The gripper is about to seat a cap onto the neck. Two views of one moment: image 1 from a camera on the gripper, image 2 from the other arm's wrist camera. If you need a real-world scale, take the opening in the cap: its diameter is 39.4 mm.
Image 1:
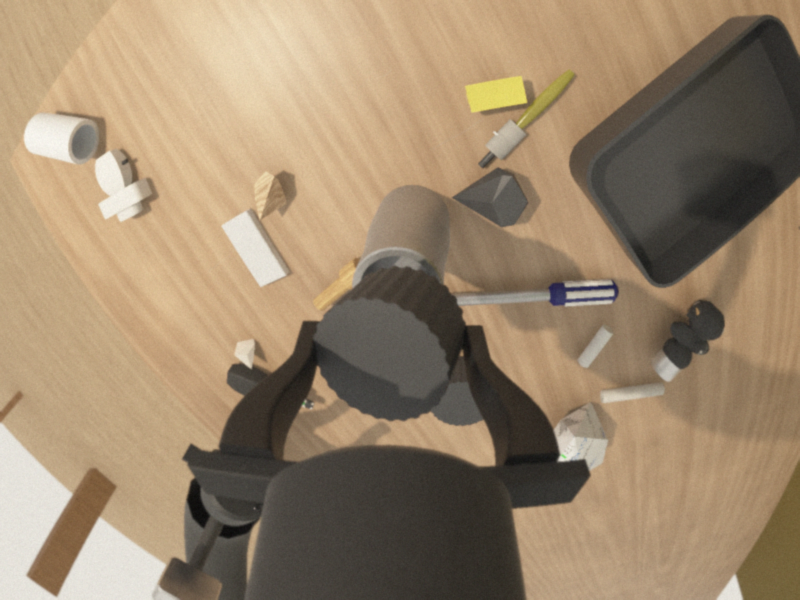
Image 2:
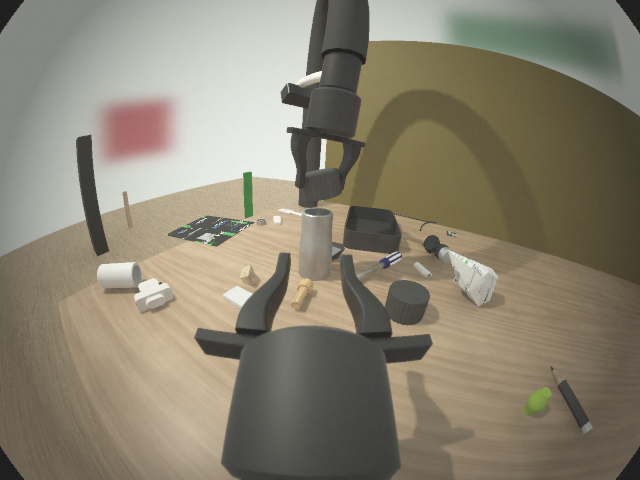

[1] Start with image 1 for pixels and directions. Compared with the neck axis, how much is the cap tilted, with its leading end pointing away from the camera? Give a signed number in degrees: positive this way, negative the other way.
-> 4
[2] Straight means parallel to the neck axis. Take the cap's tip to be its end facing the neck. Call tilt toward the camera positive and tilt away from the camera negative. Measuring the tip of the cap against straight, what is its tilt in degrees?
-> -4°
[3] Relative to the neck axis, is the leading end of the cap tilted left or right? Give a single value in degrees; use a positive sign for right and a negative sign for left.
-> 13
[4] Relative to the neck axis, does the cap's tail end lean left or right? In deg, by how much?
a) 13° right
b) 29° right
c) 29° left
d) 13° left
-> d
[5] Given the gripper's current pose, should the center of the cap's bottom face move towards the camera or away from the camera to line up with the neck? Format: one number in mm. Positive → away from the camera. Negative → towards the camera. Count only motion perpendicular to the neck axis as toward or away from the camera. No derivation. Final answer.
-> -1
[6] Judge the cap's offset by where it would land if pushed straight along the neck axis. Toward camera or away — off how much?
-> 1 mm away from the camera.
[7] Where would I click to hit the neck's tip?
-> (397, 290)
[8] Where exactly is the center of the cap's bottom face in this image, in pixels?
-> (405, 324)
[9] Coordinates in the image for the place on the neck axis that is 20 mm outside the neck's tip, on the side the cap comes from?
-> (391, 318)
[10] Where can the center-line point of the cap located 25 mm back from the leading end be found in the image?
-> (380, 360)
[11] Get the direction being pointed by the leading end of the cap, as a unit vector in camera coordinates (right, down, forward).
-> [0.32, -0.40, 0.86]
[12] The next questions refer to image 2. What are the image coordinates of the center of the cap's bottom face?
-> (323, 195)
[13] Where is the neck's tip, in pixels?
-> (317, 211)
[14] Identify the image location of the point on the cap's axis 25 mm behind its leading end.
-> (319, 174)
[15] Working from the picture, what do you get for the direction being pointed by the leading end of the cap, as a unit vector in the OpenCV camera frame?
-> [0.19, 0.89, 0.41]
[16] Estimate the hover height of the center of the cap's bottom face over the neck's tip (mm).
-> 20 mm
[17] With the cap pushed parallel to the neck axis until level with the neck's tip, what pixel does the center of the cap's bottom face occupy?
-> (322, 211)
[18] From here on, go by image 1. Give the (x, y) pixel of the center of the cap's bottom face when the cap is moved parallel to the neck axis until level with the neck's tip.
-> (409, 295)
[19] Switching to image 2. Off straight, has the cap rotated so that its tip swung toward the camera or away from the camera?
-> Away from the camera
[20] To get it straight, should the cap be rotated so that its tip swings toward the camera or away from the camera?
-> Toward the camera
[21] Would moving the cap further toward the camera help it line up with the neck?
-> Yes
